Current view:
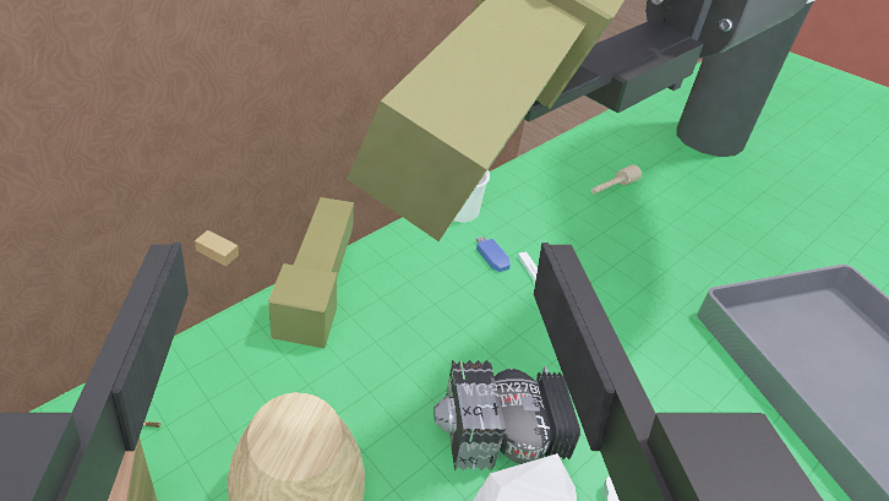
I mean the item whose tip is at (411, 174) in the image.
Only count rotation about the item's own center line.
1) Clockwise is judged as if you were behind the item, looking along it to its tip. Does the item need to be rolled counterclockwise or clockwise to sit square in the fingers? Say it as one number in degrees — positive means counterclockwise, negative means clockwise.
-18
